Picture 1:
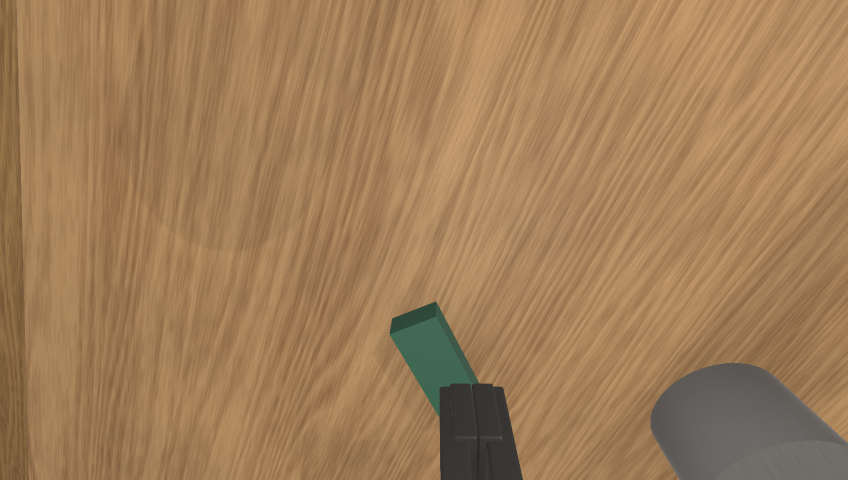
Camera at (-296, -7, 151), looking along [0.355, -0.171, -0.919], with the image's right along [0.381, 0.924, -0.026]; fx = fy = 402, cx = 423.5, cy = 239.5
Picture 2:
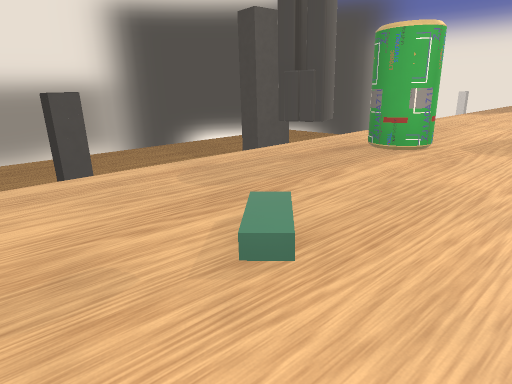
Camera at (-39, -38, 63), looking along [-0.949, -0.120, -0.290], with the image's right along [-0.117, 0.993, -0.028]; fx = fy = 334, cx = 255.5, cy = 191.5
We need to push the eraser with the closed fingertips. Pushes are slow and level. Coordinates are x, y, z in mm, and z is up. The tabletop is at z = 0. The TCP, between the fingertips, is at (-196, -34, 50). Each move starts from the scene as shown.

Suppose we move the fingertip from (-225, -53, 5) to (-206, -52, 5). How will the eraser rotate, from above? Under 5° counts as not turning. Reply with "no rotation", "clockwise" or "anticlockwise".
no rotation

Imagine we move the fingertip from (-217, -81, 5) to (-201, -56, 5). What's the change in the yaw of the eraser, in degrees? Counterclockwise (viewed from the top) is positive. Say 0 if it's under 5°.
-25

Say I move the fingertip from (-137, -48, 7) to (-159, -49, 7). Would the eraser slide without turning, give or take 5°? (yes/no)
yes
